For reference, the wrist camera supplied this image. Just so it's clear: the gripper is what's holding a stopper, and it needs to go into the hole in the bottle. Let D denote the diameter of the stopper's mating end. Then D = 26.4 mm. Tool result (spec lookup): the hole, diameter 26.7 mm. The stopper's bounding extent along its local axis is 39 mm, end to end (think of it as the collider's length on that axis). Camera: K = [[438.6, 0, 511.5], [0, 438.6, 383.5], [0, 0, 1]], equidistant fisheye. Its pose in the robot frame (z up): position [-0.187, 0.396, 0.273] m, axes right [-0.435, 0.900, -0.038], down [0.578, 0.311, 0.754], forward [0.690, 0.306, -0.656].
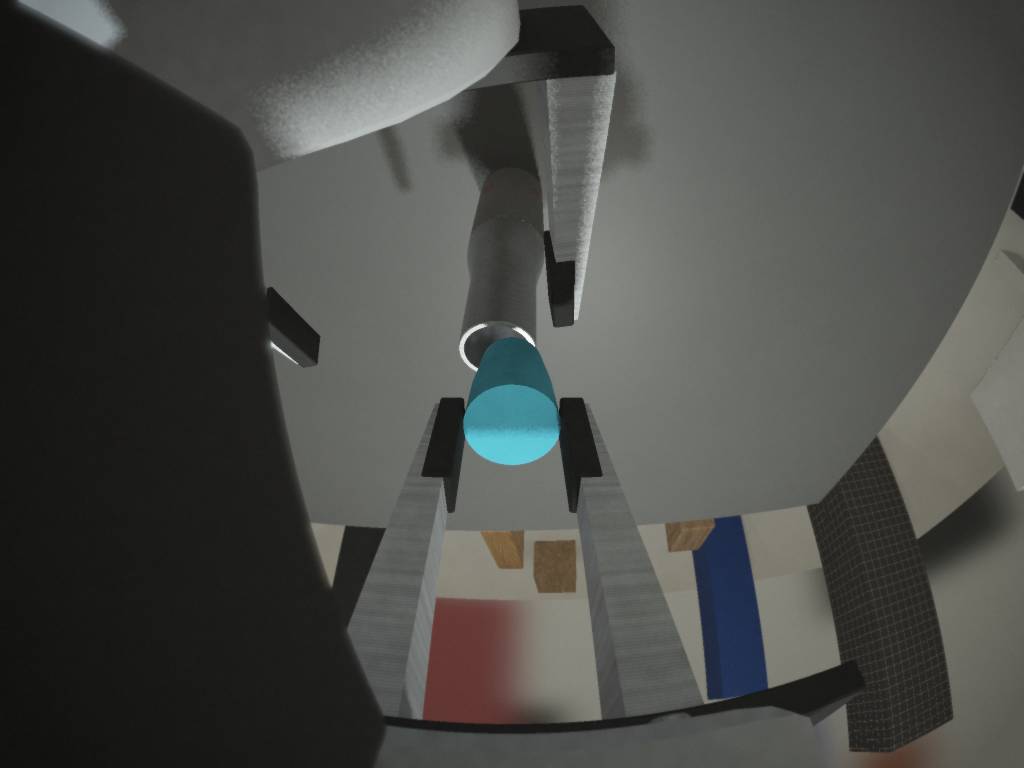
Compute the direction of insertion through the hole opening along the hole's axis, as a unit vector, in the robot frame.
[0.00, 0.00, -1.00]
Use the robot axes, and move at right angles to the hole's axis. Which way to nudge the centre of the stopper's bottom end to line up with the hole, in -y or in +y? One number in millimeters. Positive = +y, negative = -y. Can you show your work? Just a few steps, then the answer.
Move right ≈ -5.9 mm, along [-0.38, 0.93, 0.00]
Move away from the camera ≈ 6.8 mm, along [0.93, 0.38, 0.00]
y: -5.9 × 0.93 + 6.8 × 0.38 = -2.9 mm
Answer: -2.9
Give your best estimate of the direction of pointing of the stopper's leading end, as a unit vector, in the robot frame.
[0.32, 0.11, -0.94]
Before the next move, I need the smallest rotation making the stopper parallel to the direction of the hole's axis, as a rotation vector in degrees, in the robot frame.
[-7, 19, 0]
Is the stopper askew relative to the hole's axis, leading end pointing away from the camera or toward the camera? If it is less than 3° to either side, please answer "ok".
Away
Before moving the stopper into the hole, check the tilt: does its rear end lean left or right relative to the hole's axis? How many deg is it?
Right, 1°
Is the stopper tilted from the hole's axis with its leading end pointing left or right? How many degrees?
Left, 1°
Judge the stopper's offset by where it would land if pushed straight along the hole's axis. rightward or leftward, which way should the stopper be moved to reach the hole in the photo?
leftward
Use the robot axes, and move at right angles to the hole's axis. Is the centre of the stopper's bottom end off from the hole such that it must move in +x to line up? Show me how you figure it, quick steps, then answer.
Move right ≈ -5.9 mm, along [-0.38, 0.93, 0.00]
Move away from the camera ≈ 6.8 mm, along [0.93, 0.38, 0.00]
x: -5.9 × -0.38 + 6.8 × 0.93 = 8.6 mm
Answer: Yes
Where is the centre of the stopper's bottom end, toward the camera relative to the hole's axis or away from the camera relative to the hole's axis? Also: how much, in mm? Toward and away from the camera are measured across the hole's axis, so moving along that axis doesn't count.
Toward, 6.8 mm
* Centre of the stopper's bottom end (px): (512,364)
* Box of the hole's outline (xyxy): [463, 325, 530, 373]
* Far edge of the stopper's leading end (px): (510,391)
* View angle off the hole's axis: 45°
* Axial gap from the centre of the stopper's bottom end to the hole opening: 13.5 mm
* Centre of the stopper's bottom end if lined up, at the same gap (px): (495,376)
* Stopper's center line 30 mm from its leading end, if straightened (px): (508,433)
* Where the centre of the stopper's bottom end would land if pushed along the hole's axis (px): (513,339)
